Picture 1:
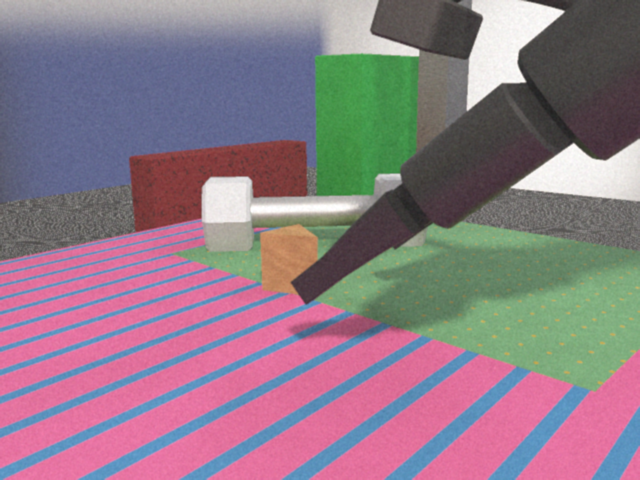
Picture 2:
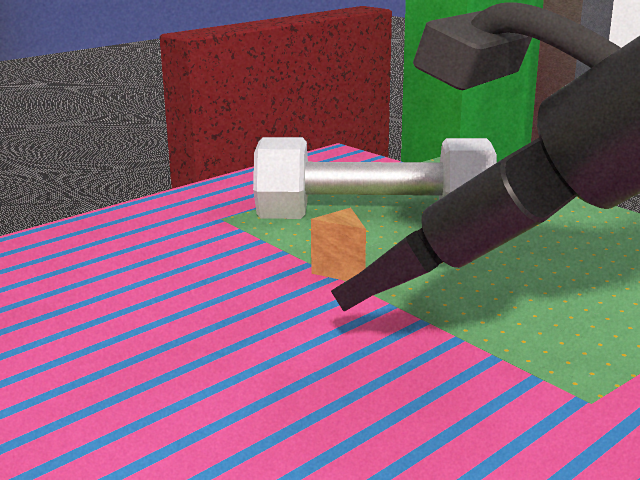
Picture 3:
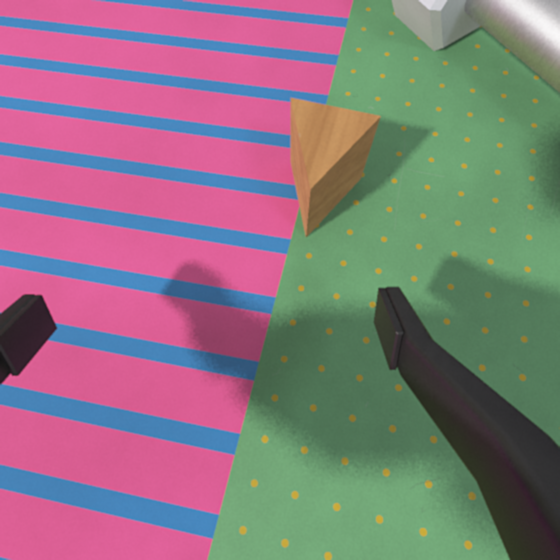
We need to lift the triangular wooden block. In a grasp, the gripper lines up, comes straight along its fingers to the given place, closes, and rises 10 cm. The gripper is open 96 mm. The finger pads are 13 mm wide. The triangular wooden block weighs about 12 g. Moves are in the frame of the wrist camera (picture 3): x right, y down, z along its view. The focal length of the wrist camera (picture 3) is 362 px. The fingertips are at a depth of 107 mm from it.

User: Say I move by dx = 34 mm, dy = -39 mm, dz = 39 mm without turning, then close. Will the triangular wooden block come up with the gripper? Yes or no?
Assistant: Yes
